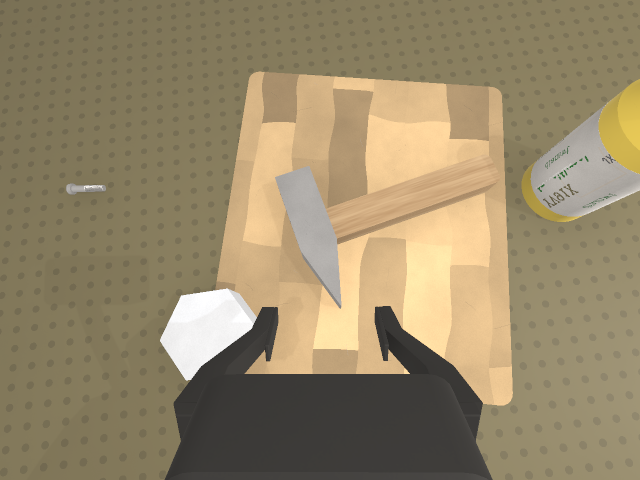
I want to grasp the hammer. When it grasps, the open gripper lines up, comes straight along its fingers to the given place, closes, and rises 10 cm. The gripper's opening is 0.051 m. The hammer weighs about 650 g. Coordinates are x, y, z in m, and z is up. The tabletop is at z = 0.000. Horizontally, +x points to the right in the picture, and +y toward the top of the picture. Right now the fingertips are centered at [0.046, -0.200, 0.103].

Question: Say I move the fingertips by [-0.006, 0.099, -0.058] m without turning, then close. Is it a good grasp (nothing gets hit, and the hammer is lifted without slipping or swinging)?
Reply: No

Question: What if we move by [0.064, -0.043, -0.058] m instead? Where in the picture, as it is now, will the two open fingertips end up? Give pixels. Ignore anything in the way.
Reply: [385, 385] and [463, 385]

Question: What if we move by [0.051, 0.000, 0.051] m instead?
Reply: [392, 308] and [523, 307]

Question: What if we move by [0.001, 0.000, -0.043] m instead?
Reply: [288, 317] and [367, 316]

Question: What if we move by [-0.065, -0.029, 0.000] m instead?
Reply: [150, 372] and [249, 372]

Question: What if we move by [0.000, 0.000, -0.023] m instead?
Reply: [283, 315] and [369, 315]

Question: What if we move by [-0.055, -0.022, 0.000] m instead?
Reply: [170, 357] and [268, 356]

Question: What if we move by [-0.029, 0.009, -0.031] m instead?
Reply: [239, 302] and [321, 301]
